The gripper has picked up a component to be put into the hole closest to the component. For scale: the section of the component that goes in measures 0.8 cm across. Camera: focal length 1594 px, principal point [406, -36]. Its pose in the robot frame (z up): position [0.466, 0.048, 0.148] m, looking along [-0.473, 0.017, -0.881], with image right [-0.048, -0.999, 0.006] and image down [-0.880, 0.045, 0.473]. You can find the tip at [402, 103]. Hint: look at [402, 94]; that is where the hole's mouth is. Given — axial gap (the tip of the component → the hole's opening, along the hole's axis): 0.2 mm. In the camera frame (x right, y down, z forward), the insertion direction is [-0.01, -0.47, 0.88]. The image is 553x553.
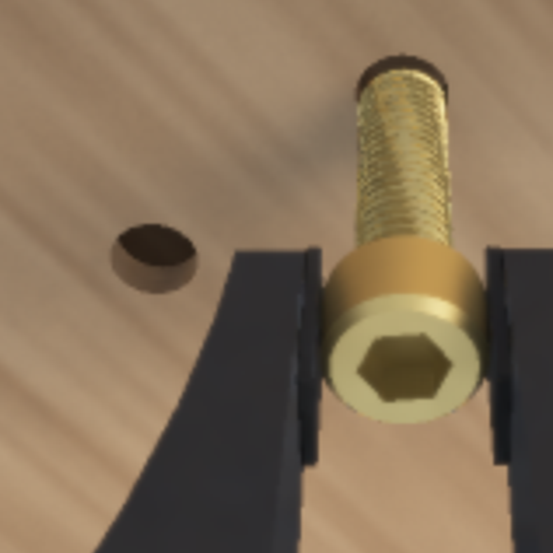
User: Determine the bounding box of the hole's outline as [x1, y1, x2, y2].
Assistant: [355, 54, 448, 133]

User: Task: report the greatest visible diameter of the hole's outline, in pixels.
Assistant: 93 px

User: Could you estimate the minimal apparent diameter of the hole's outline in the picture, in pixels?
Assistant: 78 px

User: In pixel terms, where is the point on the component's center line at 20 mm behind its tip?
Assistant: [403, 239]

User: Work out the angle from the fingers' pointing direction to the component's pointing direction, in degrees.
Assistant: 1°

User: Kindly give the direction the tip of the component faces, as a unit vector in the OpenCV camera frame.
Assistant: [-0.01, -0.47, 0.88]

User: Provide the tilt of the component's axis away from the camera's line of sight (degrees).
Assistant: 33°

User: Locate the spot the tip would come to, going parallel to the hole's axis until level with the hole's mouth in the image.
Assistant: [402, 102]

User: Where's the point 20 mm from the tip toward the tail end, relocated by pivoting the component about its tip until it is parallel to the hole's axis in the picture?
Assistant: [403, 239]

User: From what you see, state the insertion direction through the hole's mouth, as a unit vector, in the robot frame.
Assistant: [0.00, 0.00, -1.00]

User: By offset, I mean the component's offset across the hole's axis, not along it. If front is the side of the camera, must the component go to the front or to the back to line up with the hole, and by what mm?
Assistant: To the front, 0.8 mm.

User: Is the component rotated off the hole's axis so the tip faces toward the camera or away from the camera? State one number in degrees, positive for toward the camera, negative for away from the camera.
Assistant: 0

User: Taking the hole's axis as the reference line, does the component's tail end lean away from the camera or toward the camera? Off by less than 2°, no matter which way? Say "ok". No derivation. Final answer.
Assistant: ok

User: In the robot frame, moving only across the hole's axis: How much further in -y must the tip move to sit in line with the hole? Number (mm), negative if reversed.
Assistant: 0.0

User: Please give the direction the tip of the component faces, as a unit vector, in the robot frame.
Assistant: [0.00, 0.00, -1.00]

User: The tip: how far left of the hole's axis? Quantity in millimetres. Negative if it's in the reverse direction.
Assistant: 0.0
